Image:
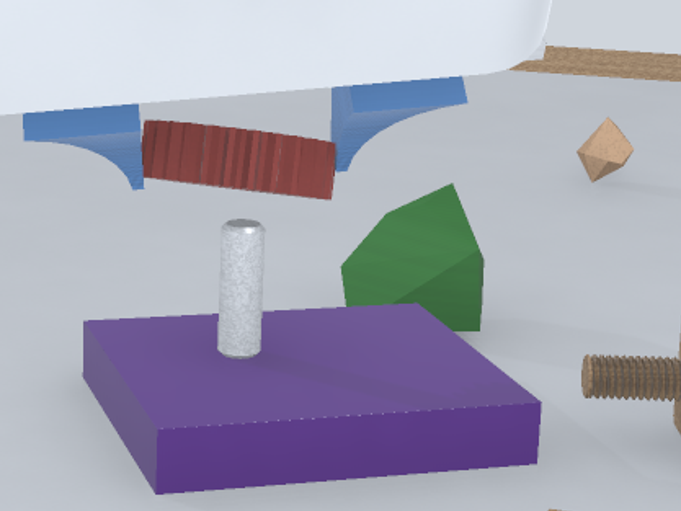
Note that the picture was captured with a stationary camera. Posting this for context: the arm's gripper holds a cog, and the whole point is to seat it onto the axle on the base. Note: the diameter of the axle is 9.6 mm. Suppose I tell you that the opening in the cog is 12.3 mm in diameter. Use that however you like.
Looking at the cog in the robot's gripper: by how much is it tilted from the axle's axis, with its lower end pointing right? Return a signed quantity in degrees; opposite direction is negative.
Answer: -5
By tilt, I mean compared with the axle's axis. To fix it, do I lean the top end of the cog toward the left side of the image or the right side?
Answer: Left side
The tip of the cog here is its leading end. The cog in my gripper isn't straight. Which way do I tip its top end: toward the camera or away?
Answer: Toward the camera.
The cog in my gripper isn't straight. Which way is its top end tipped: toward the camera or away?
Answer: Away from the camera.
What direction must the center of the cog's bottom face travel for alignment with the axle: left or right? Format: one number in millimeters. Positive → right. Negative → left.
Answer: 2.2
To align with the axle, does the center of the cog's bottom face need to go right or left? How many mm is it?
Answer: right, 2.2 mm
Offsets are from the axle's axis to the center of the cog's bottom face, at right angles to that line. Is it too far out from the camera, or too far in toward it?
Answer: Too far out from the camera, 4.4 mm.
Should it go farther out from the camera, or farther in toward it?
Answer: Farther in toward the camera, 4.4 mm.
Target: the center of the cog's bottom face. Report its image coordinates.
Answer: (234, 188)
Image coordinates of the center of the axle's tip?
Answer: (243, 223)
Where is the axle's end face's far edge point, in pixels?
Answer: (243, 219)
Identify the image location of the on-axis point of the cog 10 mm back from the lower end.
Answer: (240, 143)
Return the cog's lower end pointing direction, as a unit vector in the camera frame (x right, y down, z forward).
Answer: [-0.12, 0.99, -0.01]
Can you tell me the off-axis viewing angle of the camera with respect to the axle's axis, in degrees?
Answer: 76 deg
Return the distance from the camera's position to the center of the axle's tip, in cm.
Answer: 42.8 cm
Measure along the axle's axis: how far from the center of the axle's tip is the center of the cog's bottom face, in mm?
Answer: 6.8 mm
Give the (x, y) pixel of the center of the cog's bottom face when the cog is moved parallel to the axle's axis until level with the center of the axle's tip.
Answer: (233, 218)
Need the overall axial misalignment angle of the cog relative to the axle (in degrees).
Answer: 15 deg
